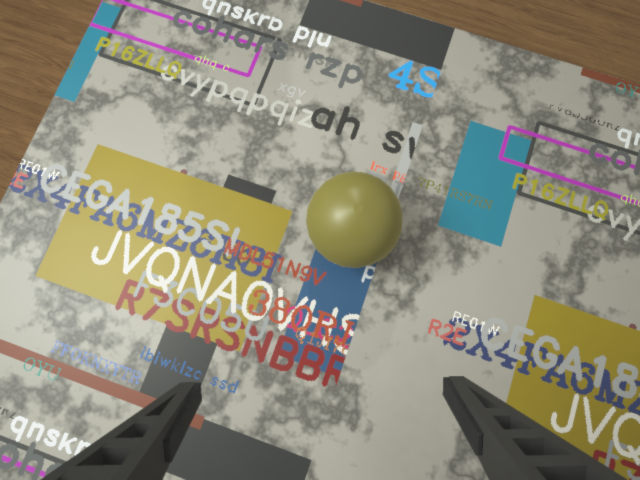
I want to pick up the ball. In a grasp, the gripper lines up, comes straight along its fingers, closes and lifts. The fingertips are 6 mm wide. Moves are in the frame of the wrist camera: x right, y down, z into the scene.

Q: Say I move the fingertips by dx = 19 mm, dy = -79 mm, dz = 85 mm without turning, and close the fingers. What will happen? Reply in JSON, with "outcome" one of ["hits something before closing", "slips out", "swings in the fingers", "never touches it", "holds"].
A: {"outcome": "slips out"}

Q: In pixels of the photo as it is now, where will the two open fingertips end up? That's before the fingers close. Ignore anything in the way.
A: (284, 180) and (432, 177)

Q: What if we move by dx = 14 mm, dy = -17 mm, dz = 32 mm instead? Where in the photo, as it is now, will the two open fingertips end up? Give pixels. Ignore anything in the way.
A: (259, 318) and (454, 314)

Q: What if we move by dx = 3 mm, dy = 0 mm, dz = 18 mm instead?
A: (223, 373) and (436, 369)
